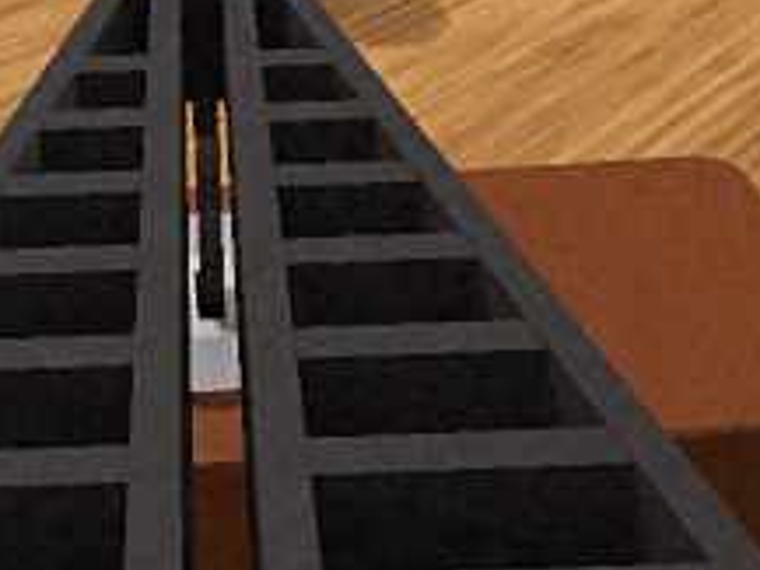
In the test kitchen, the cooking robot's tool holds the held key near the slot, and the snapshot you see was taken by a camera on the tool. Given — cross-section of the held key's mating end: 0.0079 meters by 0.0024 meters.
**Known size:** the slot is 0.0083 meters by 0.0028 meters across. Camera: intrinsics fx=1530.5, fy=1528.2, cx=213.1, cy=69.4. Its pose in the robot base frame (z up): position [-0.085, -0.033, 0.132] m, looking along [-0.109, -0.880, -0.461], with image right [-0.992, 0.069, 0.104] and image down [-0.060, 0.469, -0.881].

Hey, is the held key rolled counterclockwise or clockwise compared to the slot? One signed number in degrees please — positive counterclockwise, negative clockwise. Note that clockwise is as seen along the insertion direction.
-3
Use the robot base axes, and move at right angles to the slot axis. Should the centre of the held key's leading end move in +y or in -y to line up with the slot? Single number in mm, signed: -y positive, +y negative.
0.6
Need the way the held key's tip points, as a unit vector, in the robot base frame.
[-0.13, 0.00, -0.99]
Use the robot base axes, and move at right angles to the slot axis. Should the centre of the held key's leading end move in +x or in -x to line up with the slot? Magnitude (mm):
+x, 0.3 mm
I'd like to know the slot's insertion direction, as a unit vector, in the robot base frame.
[-0.13, 0.00, -0.99]
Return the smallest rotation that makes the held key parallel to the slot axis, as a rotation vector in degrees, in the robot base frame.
[0, 0, 0]
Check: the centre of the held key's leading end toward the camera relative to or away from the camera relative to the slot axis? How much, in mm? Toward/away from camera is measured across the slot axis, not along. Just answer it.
Toward, 0.6 mm
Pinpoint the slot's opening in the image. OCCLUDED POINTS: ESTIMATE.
x=209, y=294
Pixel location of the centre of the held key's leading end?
x=212, y=297
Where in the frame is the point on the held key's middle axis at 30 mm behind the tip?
x=202, y=29
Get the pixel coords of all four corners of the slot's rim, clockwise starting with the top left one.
x=193, y=271, x=220, y=269, x=226, y=319, x=198, y=321
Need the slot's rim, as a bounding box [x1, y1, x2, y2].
[193, 269, 226, 321]
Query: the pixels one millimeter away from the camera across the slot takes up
6.0
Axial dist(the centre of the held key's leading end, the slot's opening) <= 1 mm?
Yes
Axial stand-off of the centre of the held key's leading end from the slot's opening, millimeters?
0.1 mm
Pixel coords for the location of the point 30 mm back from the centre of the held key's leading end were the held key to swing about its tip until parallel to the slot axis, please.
x=202, y=29
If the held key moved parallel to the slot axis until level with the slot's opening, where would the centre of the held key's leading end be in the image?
x=212, y=298
